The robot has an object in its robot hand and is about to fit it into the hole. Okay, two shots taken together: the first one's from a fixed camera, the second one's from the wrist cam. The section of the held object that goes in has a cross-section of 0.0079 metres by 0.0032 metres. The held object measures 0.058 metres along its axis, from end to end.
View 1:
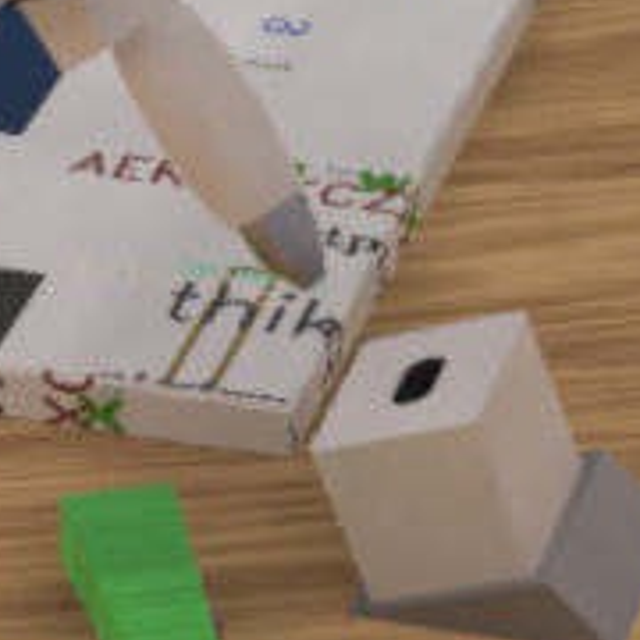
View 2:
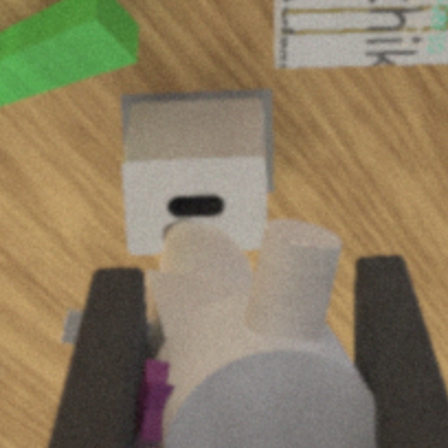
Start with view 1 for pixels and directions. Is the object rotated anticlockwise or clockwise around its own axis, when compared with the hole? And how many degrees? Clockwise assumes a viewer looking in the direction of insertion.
16 degrees clockwise

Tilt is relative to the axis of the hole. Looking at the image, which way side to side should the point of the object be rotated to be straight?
Left

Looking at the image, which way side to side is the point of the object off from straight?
Right
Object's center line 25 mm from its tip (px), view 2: (215, 297)
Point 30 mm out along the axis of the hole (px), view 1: (308, 94)
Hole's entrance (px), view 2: (196, 206)
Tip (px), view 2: (186, 224)
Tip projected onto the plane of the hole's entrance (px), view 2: (189, 173)
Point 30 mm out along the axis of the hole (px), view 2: (189, 355)

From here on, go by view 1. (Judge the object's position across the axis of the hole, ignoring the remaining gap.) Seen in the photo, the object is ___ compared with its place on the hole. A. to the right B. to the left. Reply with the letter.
B

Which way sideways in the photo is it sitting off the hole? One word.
left

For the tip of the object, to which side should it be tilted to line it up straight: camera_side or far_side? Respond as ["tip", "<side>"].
["tip", "far_side"]

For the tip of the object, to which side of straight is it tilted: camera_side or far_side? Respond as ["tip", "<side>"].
["tip", "camera_side"]

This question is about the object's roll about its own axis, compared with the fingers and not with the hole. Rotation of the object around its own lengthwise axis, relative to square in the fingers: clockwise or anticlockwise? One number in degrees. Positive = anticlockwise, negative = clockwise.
-14
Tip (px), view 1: (314, 283)
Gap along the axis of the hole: 12.0 mm
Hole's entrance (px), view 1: (418, 380)
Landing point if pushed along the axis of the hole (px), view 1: (358, 395)

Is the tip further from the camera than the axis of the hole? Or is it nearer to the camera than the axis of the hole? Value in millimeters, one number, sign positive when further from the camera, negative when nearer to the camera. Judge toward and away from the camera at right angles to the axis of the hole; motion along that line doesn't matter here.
+1.6

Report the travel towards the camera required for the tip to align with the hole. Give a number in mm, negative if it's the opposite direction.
+1.6

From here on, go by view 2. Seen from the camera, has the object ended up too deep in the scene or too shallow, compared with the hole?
Too shallow

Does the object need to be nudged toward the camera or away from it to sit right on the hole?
Away from it

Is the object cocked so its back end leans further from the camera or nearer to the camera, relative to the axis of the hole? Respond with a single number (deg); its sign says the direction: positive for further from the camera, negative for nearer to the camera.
-18

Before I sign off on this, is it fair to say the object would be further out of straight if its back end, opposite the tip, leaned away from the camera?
No
